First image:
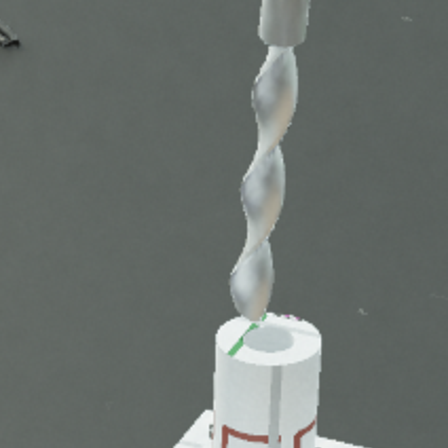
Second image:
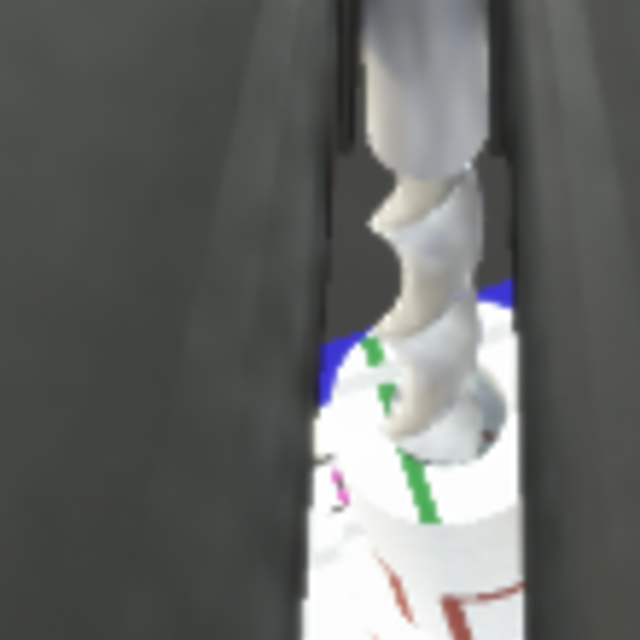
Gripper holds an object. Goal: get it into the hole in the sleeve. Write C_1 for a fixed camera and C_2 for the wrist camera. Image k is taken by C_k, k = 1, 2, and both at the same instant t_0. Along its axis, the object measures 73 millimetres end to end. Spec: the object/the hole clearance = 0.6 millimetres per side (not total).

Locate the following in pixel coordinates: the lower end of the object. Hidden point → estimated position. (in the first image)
(247, 310)
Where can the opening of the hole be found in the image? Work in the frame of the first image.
(268, 338)
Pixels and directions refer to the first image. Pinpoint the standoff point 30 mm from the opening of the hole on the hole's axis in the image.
(279, 130)
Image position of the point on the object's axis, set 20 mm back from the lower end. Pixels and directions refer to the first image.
(263, 180)
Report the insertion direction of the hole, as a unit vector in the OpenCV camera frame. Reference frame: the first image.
[0.02, 0.82, 0.58]
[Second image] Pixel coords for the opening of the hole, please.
(448, 410)
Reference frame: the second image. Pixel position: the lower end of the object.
(429, 438)
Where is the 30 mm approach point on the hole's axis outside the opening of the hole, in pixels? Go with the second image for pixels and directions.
(378, 169)
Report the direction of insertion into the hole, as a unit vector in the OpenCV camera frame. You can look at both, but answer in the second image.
[0.08, 0.56, 0.83]
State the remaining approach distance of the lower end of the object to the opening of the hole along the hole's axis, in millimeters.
6 mm
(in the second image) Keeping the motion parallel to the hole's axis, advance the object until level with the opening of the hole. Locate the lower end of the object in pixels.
(442, 480)
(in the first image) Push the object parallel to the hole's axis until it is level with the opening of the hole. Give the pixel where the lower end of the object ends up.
(245, 349)
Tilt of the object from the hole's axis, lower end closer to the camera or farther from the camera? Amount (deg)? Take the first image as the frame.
6.6 degrees farther
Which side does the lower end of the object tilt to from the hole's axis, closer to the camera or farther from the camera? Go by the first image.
farther
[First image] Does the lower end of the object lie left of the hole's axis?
yes
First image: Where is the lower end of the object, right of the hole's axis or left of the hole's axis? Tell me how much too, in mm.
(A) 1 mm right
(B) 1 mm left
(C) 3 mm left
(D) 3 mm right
C
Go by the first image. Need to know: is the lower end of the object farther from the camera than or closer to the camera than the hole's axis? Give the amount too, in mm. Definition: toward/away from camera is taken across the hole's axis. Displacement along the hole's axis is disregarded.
3 mm closer
